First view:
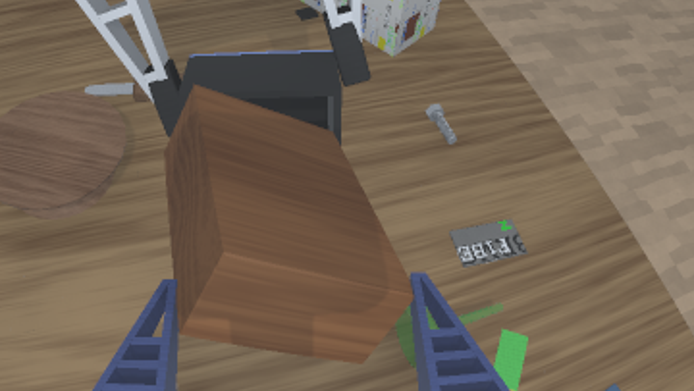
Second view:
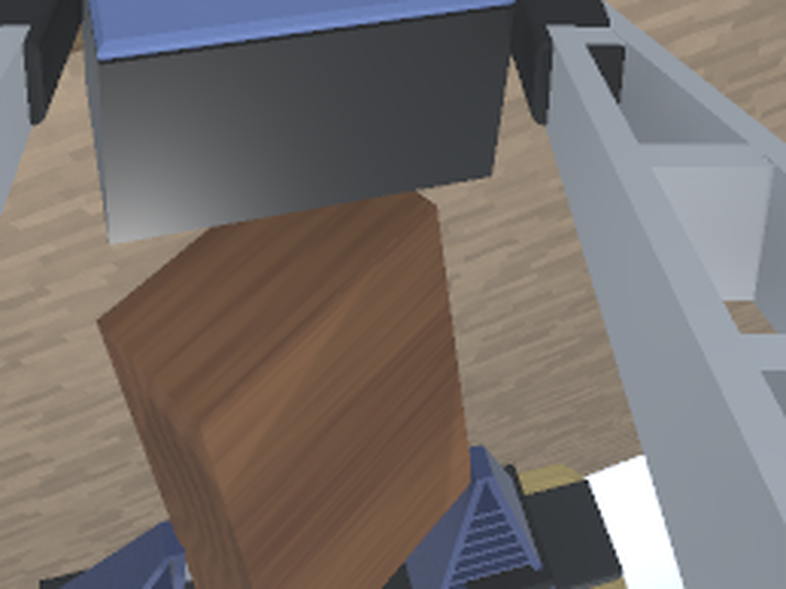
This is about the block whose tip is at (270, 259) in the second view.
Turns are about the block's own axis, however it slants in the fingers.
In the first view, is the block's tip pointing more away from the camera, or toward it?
away
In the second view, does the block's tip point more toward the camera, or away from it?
toward
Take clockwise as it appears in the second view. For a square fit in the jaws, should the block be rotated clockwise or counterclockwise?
clockwise
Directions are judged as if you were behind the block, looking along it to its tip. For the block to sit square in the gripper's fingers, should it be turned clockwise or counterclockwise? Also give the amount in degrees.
counterclockwise, 28 degrees
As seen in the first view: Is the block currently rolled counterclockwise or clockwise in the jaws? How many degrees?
clockwise, 28 degrees
